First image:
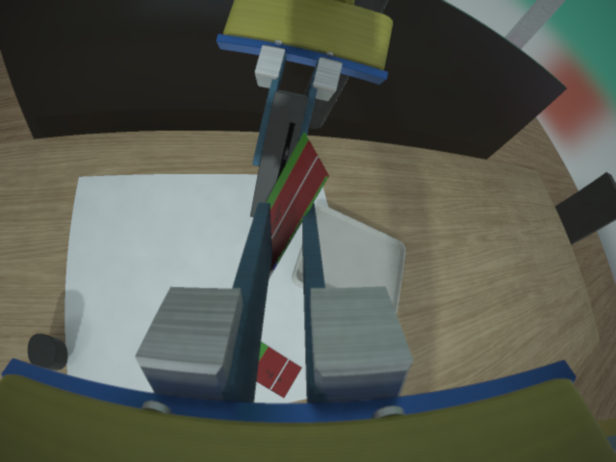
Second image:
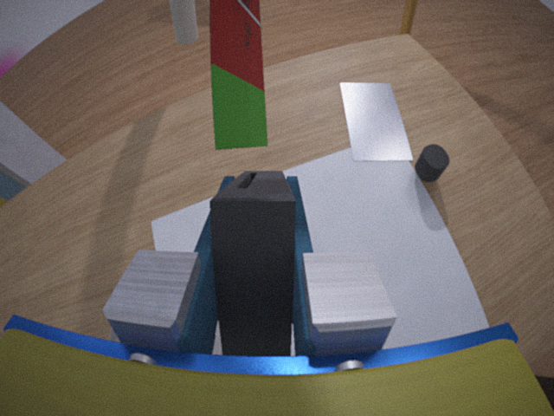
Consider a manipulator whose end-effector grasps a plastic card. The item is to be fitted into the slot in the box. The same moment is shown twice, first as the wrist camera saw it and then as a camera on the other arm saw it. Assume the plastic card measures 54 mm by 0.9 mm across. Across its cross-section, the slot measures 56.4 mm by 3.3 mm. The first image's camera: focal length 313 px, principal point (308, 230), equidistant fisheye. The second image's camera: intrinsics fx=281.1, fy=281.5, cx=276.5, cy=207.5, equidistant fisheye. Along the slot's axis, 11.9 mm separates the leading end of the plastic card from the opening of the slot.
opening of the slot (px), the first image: (282, 166)
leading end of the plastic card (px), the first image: (282, 172)
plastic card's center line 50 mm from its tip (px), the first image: (284, 204)
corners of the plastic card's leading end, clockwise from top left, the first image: (302, 134), (304, 134), (264, 209), (262, 208)
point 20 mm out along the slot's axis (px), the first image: (280, 175)
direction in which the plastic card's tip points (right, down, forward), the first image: [-0.09, -0.45, 0.89]
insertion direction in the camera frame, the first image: [-0.03, -0.44, 0.90]
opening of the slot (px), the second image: (249, 178)
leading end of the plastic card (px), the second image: (247, 147)
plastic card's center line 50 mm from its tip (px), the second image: (241, 27)
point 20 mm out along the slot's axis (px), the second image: (249, 126)
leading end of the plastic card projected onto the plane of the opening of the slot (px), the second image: (247, 178)
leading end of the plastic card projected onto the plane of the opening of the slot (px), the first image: (283, 167)
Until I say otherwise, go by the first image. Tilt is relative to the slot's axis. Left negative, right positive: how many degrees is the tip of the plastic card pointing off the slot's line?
-4°
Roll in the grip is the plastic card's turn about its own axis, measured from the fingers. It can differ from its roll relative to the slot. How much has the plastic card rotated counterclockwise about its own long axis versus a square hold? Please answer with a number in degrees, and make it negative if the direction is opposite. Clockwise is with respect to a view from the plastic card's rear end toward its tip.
-29
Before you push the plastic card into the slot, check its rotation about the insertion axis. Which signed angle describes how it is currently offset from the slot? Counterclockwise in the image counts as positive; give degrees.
-15°
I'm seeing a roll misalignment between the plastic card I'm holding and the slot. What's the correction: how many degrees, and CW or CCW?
15° CCW
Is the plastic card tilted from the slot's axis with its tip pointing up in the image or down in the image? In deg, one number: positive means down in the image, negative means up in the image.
-1
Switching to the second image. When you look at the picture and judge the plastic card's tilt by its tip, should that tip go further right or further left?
The tip should go further left.
